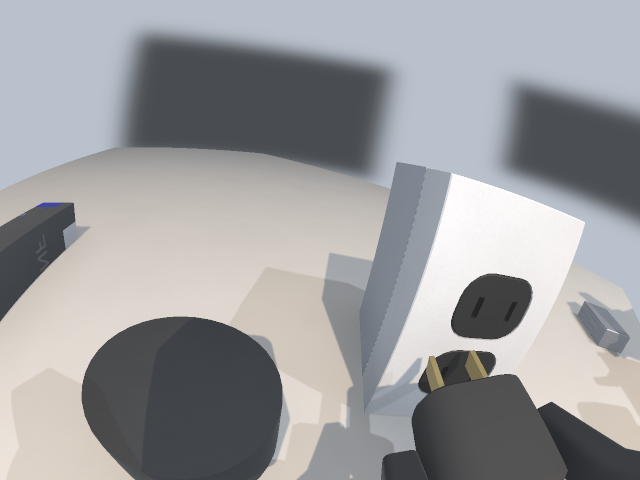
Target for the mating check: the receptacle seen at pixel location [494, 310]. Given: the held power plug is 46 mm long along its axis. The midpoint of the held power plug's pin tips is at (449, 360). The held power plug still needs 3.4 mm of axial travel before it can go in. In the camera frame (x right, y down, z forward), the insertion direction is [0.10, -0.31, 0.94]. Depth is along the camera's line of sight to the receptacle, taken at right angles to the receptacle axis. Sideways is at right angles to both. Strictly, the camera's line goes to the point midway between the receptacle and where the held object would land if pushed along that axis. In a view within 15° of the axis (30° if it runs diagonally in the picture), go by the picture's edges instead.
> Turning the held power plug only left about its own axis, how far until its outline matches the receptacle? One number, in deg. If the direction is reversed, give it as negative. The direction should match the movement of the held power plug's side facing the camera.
-13.9
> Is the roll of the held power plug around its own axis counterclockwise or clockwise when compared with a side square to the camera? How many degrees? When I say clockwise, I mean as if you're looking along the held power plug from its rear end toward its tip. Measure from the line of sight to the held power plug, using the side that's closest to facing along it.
26.9° clockwise
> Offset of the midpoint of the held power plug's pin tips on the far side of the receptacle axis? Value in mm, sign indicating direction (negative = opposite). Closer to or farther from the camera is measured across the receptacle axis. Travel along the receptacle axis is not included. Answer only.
3.9
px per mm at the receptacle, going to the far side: 2.4
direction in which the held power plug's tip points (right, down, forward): [0.10, -0.31, 0.94]
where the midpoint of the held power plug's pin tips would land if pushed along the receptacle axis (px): (446, 352)
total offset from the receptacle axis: 19.0 mm
